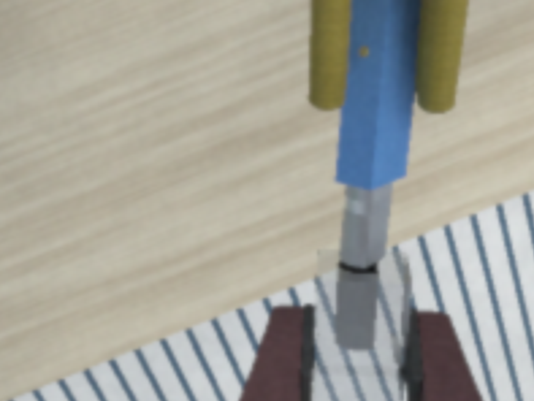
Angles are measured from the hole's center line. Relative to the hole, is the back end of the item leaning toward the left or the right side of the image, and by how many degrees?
Toward the right side, 2 degrees

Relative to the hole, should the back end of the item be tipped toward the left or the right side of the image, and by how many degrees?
Toward the left side, 2 degrees

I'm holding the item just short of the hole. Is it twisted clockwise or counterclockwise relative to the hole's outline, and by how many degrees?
Clockwise, 32 degrees.
